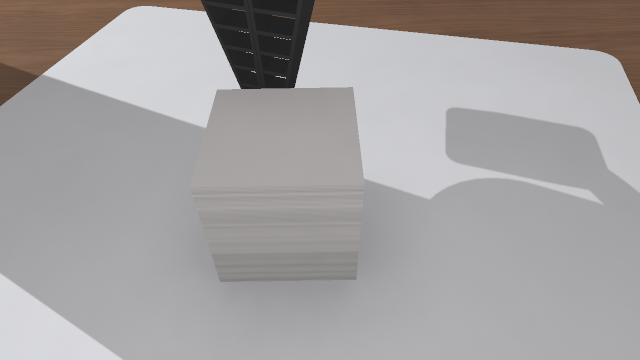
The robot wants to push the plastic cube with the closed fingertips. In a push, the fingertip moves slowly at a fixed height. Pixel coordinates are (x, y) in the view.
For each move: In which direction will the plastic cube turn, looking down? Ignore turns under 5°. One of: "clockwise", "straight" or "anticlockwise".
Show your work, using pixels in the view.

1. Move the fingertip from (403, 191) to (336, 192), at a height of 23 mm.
Center of mass: (286, 184)
Looking along the push, its line passes 1 mm left of the center of mass.
That leaves almost no lever to turn it.
Answer: straight
